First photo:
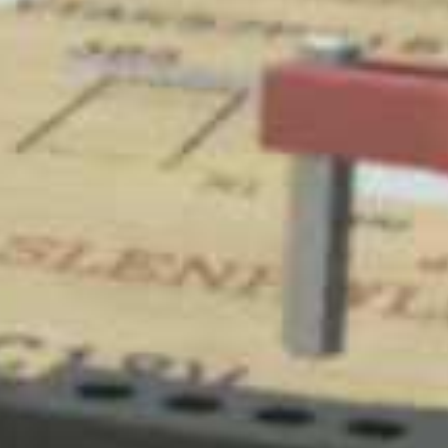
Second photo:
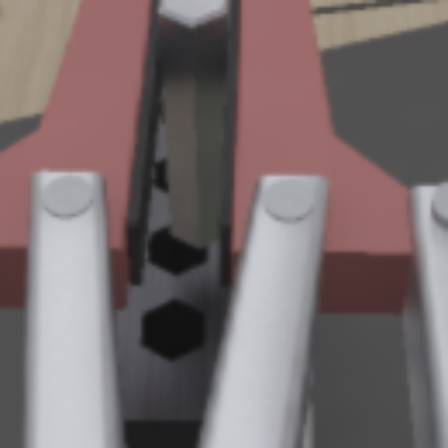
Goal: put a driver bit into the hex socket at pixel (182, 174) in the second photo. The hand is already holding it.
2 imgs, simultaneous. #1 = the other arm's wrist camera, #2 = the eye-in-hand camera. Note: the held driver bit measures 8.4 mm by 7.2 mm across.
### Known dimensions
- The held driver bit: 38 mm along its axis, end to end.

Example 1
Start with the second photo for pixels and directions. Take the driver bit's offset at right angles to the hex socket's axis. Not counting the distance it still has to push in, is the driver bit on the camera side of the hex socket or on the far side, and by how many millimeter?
On the camera side, 14.6 mm.
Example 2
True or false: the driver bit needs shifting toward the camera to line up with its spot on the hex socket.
False
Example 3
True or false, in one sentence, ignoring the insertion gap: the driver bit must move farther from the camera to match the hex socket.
True, it must move farther from the camera.
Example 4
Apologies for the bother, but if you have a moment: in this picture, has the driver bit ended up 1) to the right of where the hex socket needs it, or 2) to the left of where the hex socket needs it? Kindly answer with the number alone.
1
